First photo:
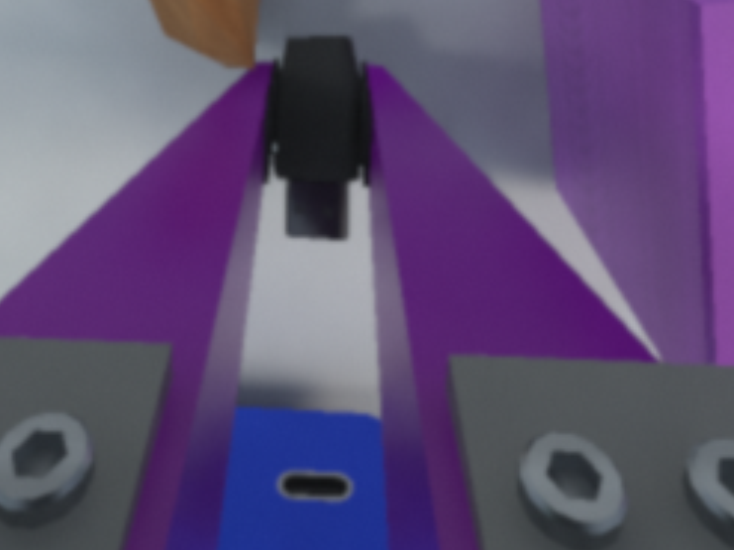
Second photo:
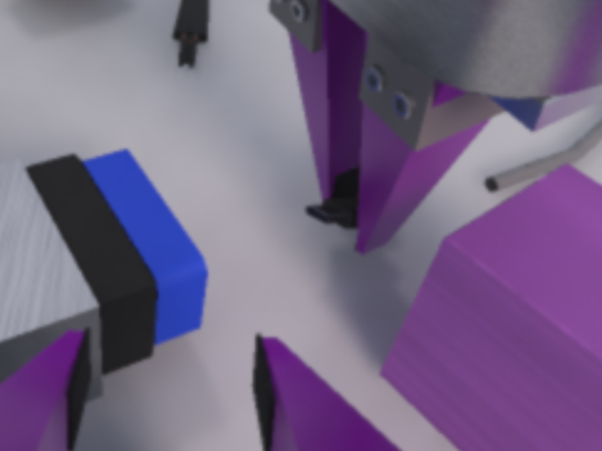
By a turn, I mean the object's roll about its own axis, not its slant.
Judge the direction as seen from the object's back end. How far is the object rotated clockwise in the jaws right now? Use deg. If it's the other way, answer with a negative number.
20
